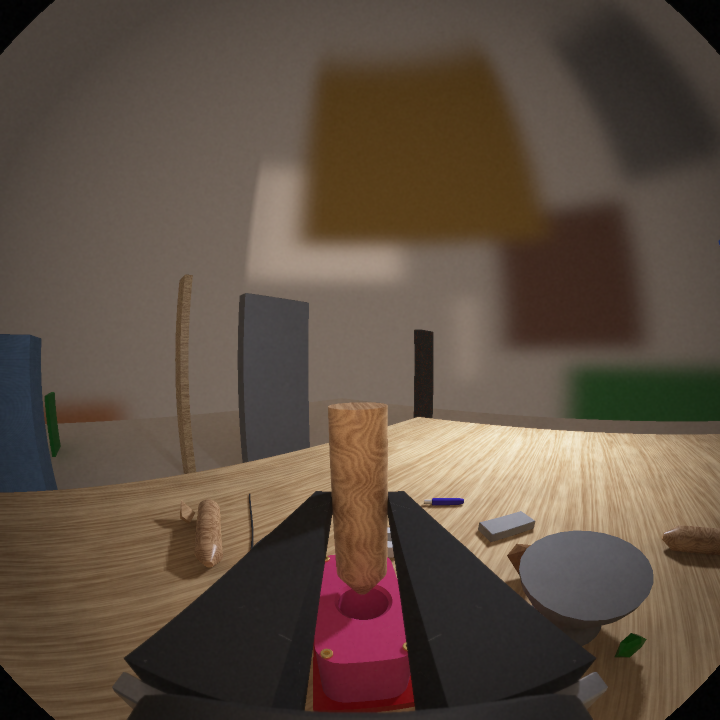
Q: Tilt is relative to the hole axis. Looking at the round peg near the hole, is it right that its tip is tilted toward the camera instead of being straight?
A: Yes
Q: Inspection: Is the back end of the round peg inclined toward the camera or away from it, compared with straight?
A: The back end is inclined 1.8° away from the camera.
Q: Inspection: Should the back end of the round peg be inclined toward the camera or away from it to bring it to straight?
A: The back end should be inclined 1.8° toward the camera.
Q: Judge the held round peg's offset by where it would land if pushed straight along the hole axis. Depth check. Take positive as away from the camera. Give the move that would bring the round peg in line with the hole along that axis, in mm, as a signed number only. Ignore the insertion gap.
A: -8
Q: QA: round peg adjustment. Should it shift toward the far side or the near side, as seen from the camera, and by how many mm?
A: Near side, 8 mm
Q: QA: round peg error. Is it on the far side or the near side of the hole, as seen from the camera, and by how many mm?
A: Far side, 8 mm
